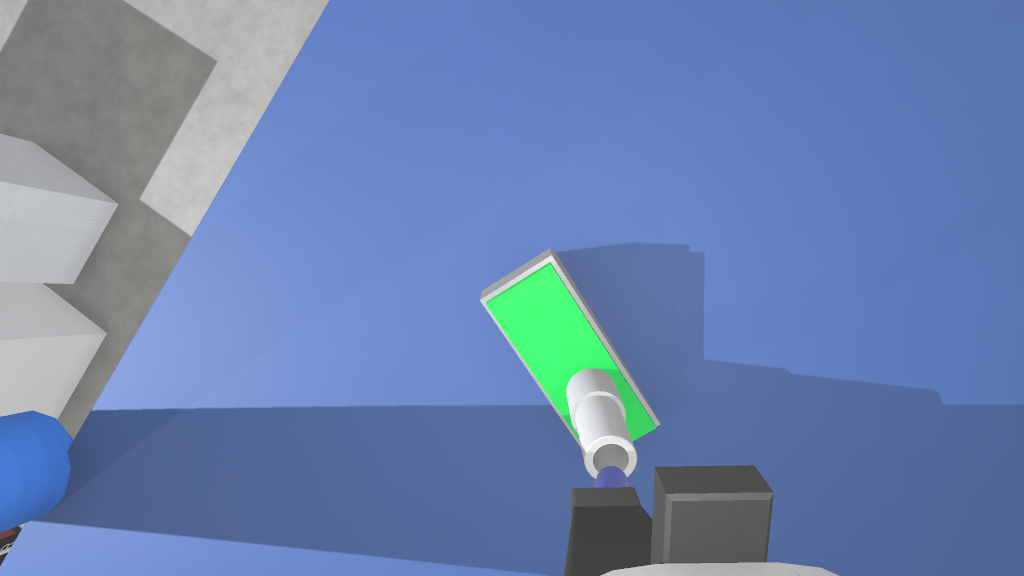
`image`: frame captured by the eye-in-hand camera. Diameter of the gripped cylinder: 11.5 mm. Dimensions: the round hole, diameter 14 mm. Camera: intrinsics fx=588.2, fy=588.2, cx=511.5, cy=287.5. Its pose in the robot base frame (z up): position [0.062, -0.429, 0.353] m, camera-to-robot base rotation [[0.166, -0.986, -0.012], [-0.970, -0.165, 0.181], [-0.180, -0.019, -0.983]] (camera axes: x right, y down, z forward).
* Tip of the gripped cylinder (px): [611, 481]
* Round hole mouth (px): [610, 460]
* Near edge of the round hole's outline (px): [606, 444]
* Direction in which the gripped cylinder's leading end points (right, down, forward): [0.20, 0.09, 0.97]
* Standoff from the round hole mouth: 15.0 mm
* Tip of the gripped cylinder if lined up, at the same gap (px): [617, 482]
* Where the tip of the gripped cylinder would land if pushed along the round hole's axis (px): [605, 460]
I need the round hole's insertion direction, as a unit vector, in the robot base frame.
[0.24, 0.21, -0.95]
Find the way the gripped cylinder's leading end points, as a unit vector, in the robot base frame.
[-0.07, -0.04, -1.00]
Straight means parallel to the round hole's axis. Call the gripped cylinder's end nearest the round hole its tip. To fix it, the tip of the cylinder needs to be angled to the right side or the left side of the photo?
It needs to be angled to the left side.
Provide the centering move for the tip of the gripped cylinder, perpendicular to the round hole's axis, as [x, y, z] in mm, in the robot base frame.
[0.3, -1.9, -0.3]
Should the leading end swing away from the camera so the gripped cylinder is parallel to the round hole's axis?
No
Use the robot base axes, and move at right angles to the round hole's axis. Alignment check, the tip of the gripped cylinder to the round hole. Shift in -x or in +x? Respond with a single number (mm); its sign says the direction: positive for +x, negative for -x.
0.3
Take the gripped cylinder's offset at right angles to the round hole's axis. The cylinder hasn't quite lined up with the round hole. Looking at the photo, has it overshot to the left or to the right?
It has overshot to the left.
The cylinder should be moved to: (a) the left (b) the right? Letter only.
b
